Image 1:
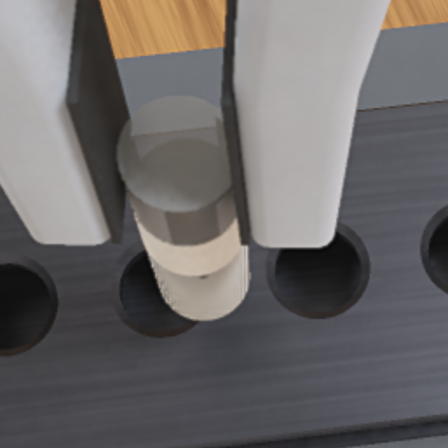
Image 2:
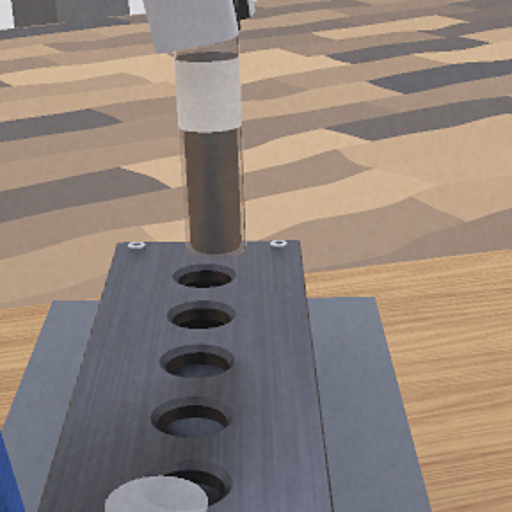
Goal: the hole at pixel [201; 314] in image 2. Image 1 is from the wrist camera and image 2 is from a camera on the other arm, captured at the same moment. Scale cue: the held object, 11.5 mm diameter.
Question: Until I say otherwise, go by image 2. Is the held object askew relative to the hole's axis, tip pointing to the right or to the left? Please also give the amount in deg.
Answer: 1° right

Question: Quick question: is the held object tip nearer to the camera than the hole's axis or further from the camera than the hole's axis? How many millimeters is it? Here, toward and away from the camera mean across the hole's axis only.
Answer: 14.8 mm nearer

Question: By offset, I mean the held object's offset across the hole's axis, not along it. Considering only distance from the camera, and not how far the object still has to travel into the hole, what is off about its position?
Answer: It is too close to the camera

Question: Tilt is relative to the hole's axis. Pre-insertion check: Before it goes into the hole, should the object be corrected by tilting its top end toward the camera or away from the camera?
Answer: Its top end should be tilted 3° toward the camera.
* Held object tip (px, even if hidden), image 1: (204, 277)
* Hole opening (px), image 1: (317, 267)
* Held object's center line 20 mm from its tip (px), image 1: (195, 234)
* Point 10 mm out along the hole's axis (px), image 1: (317, 250)
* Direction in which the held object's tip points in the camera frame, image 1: [-0.05, 0.24, 0.97]
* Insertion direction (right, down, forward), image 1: [-0.01, 0.21, 0.98]
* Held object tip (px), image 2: (216, 250)
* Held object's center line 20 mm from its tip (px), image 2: (211, 146)
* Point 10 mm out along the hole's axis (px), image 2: (199, 270)
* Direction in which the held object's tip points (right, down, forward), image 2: [0.03, 0.89, 0.46]
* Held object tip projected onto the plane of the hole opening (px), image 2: (219, 344)
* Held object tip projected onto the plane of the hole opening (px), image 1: (217, 309)

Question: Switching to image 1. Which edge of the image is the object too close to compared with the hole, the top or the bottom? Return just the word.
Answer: bottom

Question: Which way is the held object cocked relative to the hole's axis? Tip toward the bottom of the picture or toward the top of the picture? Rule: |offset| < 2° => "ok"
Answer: ok

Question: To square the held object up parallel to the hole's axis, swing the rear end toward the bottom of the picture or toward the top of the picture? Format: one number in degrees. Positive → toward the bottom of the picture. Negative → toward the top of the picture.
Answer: 1
